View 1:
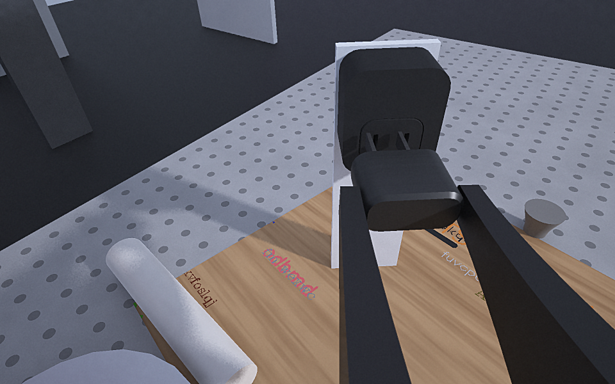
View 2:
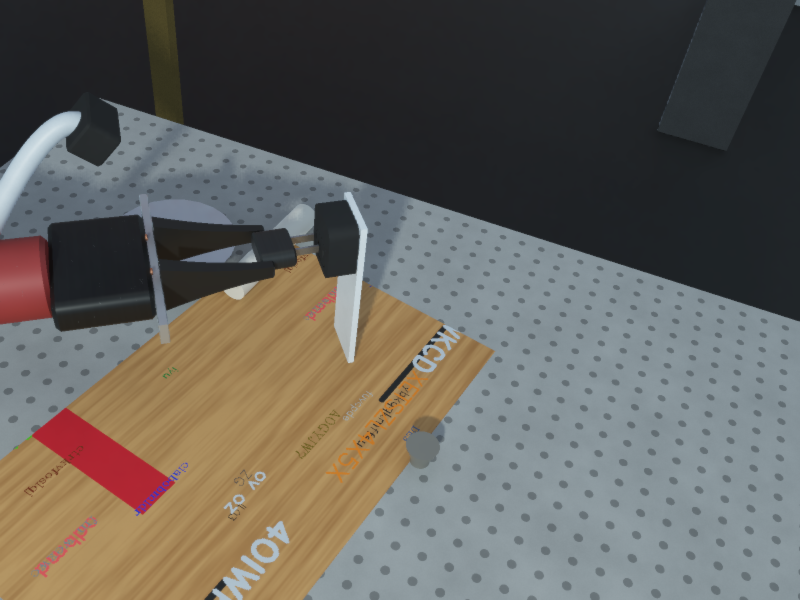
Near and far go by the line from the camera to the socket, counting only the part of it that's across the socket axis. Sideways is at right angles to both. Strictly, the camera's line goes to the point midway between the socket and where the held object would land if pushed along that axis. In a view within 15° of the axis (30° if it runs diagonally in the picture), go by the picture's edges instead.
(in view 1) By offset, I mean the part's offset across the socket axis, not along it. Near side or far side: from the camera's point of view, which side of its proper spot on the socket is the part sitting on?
Near side
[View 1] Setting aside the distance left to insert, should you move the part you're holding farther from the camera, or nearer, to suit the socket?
Farther
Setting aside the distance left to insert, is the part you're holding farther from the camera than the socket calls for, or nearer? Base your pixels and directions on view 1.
Nearer
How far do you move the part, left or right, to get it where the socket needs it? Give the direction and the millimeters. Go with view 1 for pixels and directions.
2.6 mm right
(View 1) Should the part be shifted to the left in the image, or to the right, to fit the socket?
It should be shifted to the right.
